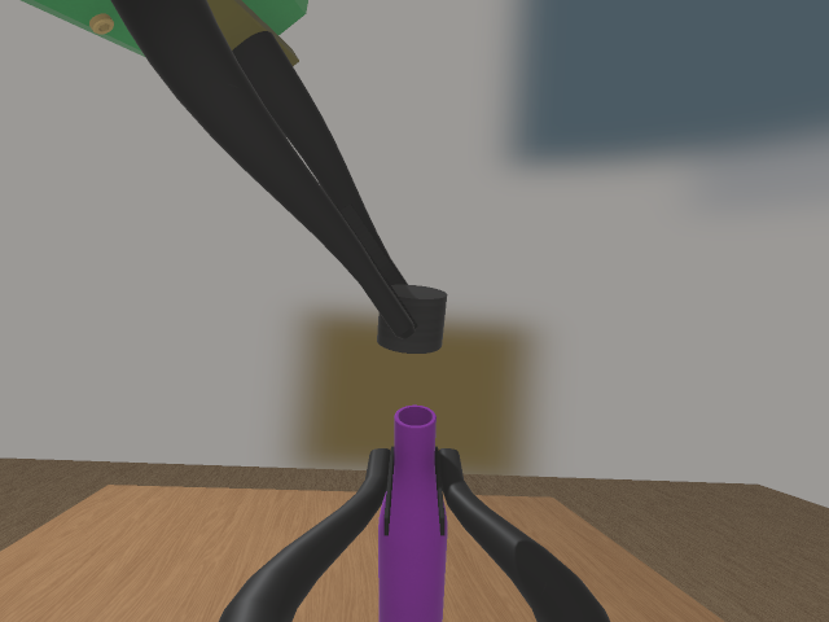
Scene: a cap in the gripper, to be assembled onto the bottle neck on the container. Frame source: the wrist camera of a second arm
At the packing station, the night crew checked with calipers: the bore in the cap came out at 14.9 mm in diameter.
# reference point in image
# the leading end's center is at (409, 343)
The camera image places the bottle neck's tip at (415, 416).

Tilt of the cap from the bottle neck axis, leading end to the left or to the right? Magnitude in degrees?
Left, 4 degrees

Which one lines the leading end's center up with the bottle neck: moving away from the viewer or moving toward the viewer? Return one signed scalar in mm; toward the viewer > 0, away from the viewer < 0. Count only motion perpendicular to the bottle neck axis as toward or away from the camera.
-3.0

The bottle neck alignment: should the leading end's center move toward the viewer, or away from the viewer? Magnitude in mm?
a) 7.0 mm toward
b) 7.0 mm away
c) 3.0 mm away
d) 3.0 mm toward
c

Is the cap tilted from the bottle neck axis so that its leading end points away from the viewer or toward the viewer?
Toward

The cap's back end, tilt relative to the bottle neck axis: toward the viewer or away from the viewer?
Away

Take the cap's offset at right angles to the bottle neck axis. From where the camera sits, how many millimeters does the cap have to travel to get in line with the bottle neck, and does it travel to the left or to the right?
2.3 mm, to the right
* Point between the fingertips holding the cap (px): (412, 321)
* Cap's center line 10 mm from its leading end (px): (412, 310)
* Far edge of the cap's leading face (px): (409, 334)
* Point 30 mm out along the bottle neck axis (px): (417, 328)
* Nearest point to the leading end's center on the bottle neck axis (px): (417, 339)
